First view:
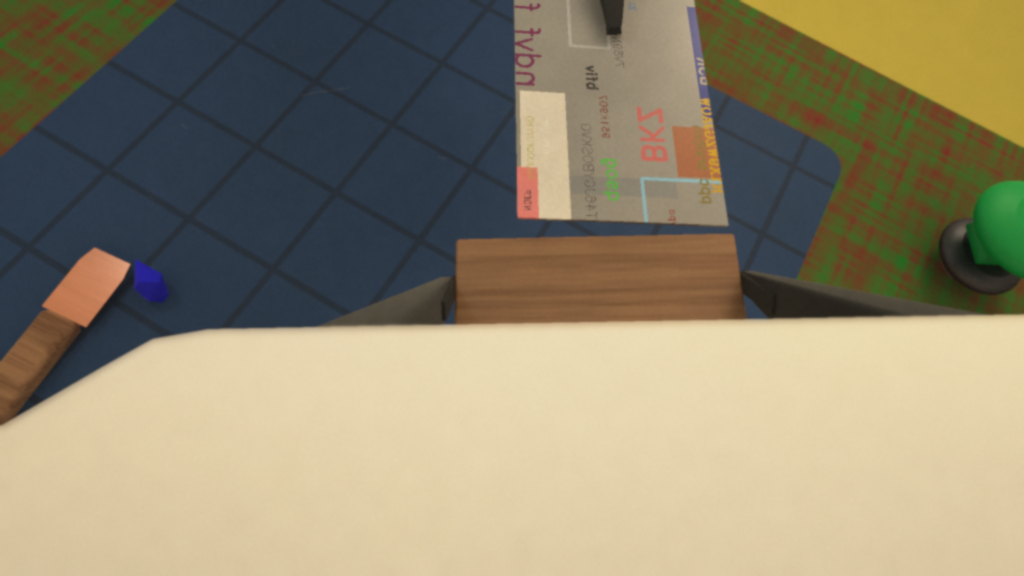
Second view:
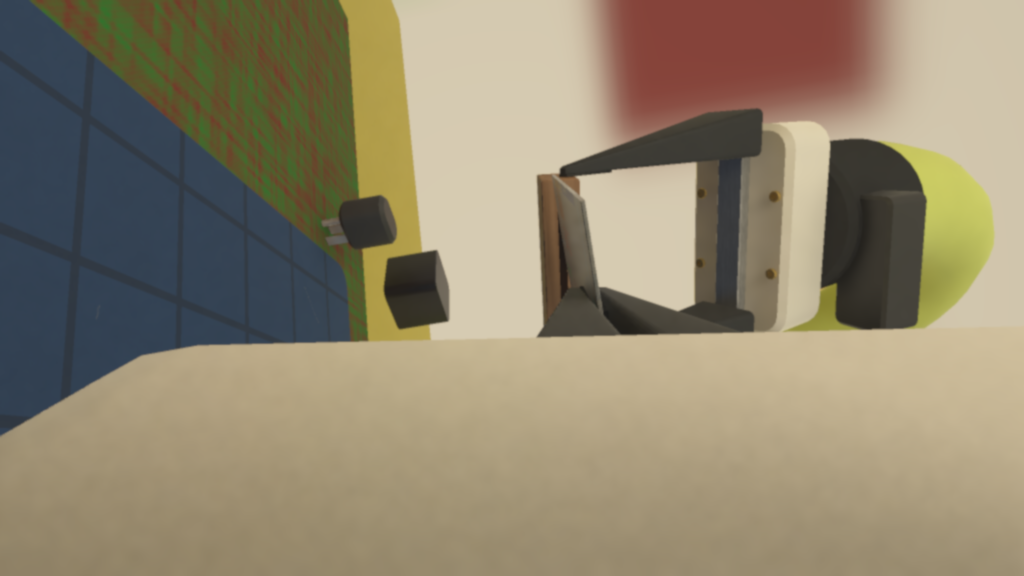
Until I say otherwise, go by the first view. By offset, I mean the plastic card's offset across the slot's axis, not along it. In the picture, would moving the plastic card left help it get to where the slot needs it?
Yes
